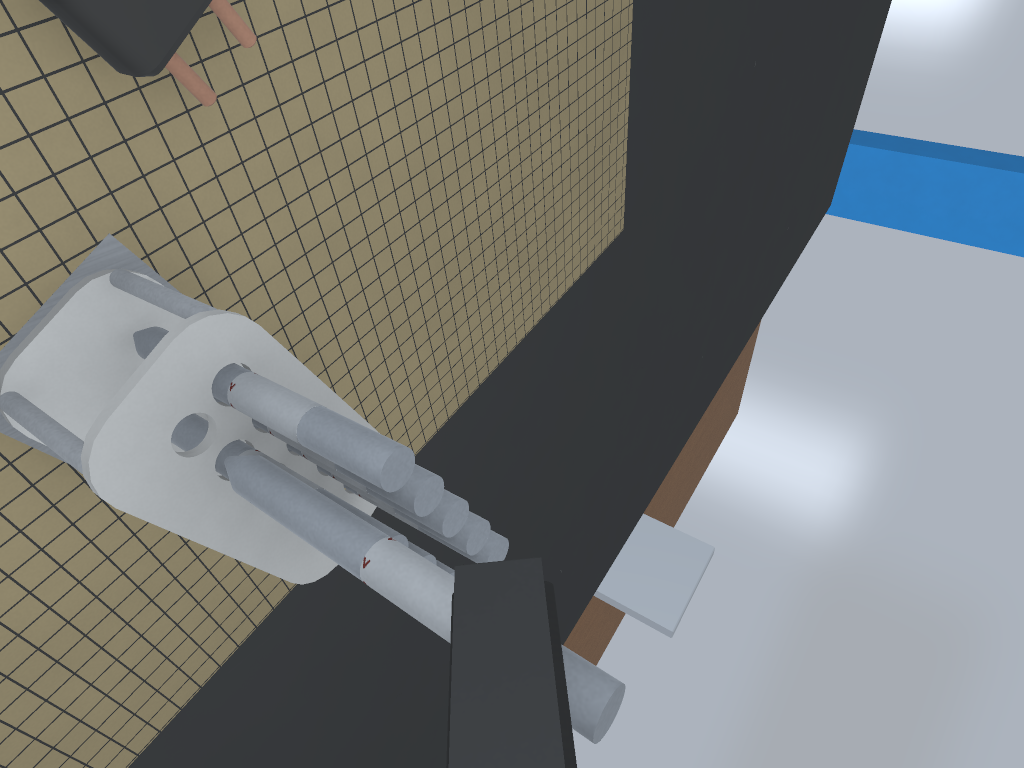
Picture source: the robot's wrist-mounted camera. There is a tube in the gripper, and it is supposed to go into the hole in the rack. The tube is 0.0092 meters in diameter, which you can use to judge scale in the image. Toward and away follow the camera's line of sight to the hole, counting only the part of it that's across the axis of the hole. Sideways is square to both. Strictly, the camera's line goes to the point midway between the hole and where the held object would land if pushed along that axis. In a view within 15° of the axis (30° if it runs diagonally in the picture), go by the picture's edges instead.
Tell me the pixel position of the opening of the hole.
(194, 435)
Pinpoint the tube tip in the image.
(228, 460)
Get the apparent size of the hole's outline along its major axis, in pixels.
50 px
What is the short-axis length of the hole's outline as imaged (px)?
39 px
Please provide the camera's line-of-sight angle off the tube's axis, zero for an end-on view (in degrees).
41 degrees
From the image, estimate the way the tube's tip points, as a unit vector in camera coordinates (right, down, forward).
[-0.80, -0.32, 0.52]
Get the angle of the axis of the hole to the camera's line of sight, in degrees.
38 degrees
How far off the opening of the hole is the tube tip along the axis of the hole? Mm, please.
9.5 mm
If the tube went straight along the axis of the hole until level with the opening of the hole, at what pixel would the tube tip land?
(204, 445)
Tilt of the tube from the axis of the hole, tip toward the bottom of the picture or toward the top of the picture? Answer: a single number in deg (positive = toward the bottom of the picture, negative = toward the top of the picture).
-1
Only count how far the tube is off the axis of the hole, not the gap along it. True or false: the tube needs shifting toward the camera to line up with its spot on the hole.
True
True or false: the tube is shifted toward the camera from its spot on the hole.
False
